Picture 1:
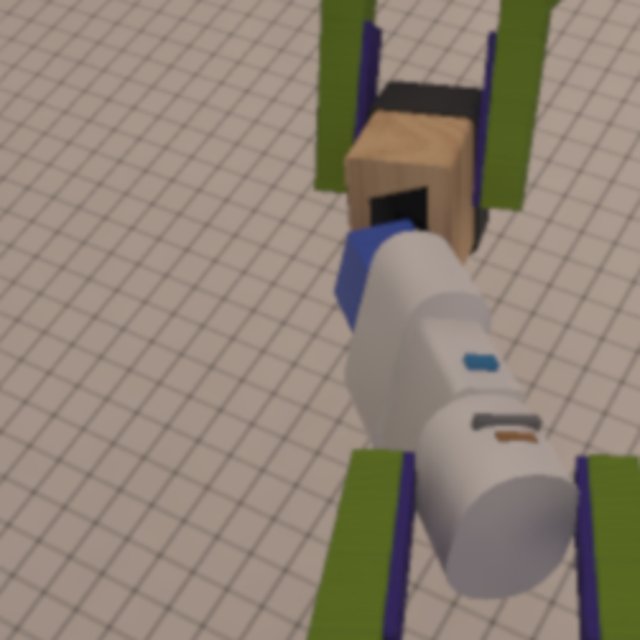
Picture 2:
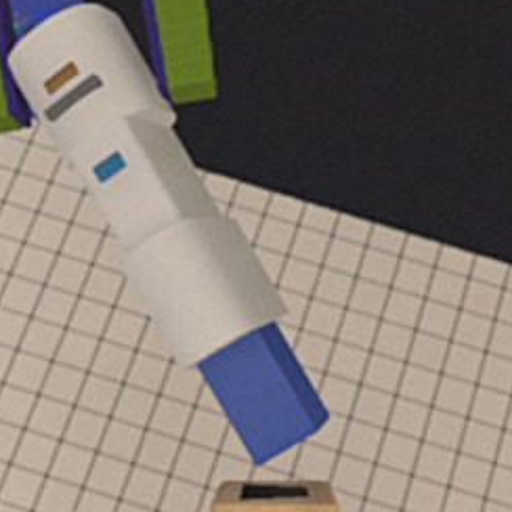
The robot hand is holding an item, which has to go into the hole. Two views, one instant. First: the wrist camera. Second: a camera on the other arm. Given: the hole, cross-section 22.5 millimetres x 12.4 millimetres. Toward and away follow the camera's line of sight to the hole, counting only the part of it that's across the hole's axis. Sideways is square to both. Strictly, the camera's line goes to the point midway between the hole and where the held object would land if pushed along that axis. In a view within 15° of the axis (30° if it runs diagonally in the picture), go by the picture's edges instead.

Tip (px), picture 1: [367, 263]
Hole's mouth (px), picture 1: [399, 231]
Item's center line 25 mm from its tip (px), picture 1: [402, 329]
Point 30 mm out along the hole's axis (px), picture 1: [360, 309]
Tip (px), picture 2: [298, 439]
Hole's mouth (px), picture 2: [274, 491]
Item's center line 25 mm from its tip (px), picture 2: [229, 323]
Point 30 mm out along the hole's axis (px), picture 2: [274, 327]
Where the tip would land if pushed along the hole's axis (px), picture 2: [297, 489]
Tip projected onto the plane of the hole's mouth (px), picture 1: [379, 240]
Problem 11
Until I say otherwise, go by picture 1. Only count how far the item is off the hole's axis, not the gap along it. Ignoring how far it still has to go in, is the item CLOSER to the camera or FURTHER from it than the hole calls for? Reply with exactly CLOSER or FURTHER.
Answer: FURTHER
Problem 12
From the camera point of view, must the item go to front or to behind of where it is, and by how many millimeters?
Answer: To front, 4.2 mm
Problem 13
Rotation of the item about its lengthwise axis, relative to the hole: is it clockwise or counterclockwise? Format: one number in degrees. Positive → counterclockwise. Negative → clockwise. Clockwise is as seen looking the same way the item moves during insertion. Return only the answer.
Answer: -16.0
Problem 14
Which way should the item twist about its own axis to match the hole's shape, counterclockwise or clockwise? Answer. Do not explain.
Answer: Counterclockwise
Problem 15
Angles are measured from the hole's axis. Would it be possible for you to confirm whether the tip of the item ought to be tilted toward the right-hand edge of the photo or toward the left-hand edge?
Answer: It ought to be tilted toward the right-hand edge.
